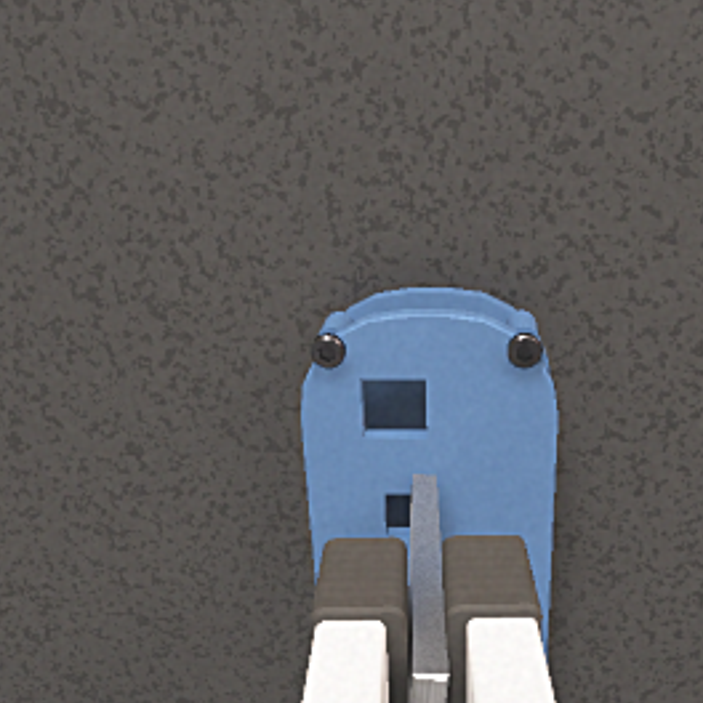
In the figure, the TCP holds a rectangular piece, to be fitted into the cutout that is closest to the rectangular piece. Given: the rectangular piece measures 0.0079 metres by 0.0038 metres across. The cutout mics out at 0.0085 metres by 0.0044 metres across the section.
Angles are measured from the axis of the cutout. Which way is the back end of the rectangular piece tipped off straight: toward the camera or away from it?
The back end is tipped toward the camera.

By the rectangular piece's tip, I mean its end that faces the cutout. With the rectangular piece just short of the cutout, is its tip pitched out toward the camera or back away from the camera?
Back away from the camera

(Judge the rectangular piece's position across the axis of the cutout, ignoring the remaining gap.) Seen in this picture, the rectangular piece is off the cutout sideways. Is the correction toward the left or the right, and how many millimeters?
Toward the left, 4 mm

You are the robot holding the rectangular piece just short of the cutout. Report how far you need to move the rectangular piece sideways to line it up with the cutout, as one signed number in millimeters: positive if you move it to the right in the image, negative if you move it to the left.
-4 mm
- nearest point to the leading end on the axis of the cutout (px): [398, 517]
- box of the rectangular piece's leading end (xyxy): [409, 472, 436, 517]

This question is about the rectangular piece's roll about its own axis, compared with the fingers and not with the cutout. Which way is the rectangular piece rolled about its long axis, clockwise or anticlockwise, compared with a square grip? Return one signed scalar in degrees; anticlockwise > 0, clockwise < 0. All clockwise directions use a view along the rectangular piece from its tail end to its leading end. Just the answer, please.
-5.5
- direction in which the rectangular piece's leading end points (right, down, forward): [0.01, -0.35, 0.94]
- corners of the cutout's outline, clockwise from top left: [384, 493], [410, 493], [412, 537], [386, 537]
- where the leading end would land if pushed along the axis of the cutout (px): [423, 493]
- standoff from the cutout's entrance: 0 mm

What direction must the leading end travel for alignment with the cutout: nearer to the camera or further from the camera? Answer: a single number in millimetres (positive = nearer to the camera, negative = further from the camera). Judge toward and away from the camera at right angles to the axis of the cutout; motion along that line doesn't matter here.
-5

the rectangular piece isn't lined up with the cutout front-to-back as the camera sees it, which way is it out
forward, toward the camera

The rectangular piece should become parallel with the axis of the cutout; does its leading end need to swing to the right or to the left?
right

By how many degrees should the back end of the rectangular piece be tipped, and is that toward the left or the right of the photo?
3.7°, toward the left.
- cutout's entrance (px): [398, 515]
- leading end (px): [422, 495]
